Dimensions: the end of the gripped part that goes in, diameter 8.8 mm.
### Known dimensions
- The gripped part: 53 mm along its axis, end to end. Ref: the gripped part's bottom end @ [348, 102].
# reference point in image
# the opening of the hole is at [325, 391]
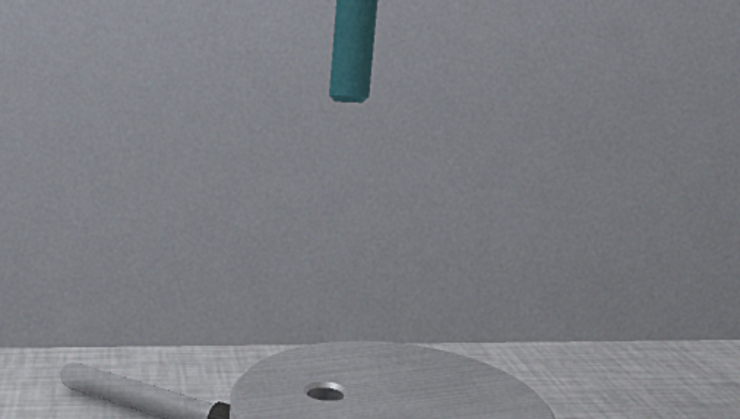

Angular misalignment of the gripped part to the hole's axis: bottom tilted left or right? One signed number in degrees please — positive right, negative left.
0
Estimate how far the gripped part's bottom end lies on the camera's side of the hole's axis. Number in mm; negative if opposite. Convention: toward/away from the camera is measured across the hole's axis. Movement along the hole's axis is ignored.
0
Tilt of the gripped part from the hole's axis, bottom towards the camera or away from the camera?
Towards
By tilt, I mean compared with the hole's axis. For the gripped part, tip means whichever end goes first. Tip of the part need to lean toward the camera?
No
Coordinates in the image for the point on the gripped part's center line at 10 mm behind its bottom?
[352, 55]
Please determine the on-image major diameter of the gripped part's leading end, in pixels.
28
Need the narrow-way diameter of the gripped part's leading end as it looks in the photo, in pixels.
0
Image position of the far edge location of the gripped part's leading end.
[348, 102]
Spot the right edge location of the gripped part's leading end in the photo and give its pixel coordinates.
[362, 103]
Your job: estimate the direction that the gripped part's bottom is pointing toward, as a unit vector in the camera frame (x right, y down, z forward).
[-0.04, 0.97, 0.24]
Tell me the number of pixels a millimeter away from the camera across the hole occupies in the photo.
1.7
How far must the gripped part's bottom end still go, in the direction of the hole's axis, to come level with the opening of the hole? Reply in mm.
70 mm
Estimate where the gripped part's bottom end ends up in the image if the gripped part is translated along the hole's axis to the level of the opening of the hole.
[326, 391]
